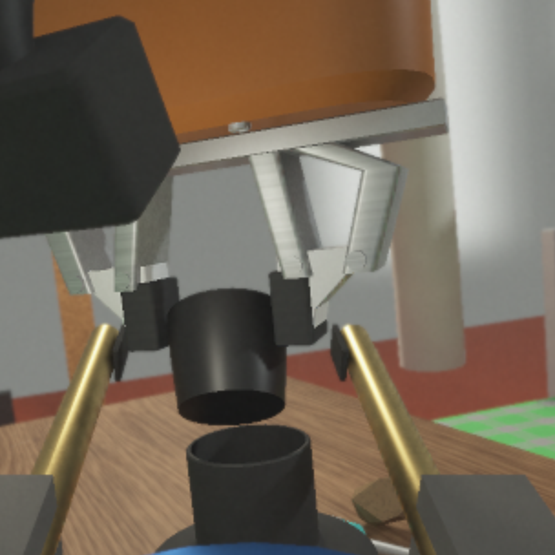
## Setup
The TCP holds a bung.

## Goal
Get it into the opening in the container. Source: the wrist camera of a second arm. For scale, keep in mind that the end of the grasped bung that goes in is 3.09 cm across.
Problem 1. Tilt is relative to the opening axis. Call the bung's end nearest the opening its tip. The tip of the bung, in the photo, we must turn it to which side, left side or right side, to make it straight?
right
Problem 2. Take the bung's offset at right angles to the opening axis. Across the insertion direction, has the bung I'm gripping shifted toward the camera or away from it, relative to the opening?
It has shifted toward the camera.
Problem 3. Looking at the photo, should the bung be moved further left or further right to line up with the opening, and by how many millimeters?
Further right, 3 mm
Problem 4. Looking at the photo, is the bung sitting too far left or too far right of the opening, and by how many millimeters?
Too far left, 3 mm
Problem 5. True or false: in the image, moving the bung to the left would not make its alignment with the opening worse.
False
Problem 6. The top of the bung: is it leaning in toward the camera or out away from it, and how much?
Out away from the camera, 34.4 degrees
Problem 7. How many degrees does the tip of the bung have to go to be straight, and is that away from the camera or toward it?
34.4°, away from the camera
